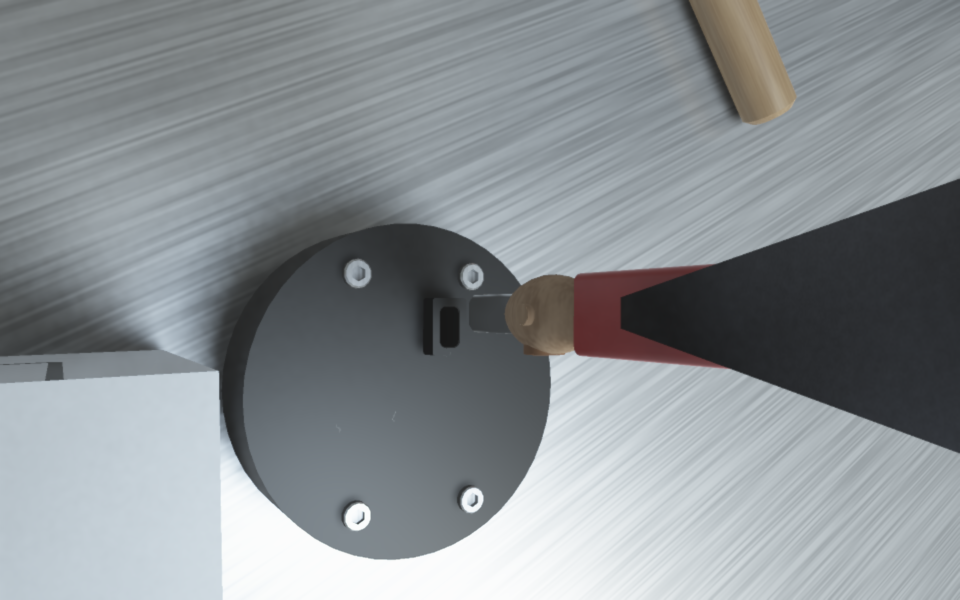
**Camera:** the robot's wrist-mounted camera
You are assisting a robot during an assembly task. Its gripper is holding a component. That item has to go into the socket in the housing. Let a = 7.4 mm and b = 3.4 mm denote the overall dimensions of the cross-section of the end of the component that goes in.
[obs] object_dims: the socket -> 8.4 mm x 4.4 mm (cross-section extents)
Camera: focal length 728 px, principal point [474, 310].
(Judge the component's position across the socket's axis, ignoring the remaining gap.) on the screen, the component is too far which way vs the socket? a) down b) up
b
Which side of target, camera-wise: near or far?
Far.
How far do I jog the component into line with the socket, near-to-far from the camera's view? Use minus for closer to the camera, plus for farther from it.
-2.6 mm
